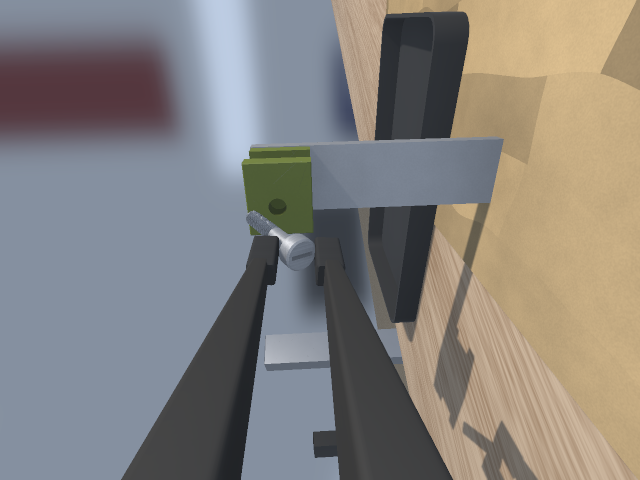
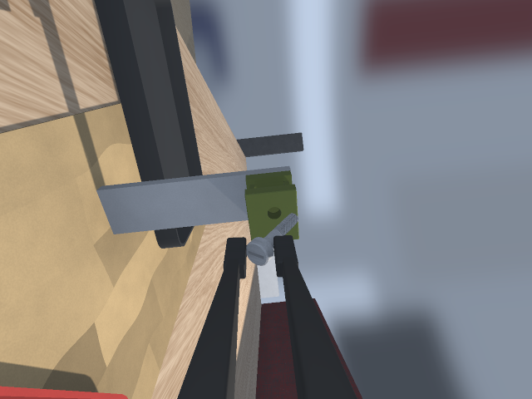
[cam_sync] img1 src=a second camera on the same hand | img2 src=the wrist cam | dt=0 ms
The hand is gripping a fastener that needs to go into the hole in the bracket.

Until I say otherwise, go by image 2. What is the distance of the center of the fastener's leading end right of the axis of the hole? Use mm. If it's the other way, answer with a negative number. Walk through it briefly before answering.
Tip at (293, 218), hole at (274, 213)
Gap along the axis ≈ 8.6 mm
Pushed straight in, it lands at (291, 210)
Its miss has a component of 17.4 px right
Scale that way ≈ 1.84 px/mm
Offset = 17.4 / 1.84 = 9.5 mm
Final answer: 9.5

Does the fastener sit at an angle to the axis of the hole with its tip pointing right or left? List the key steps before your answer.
Tip at (293, 218)
30 mm back along its center line: (263, 247)
If it were straight, that would be at (302, 253)
The difference has a component of 37.8 px left
At about 2.34 px/mm, that's 37.8 / 2.34 = 16.2 mm
Its back end leans asin(16.2 / 30) = 33° that way, so its tip points right
Final answer: right
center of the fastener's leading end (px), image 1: (252, 217)
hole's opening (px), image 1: (277, 207)
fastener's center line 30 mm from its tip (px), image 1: (292, 248)
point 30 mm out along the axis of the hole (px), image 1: (272, 239)
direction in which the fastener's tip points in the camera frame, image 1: [-0.59, -0.39, 0.71]
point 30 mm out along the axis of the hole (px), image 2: (278, 245)
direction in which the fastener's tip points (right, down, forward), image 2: [0.51, -0.38, 0.77]
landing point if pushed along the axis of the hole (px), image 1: (255, 209)

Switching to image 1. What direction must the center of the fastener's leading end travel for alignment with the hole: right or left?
right
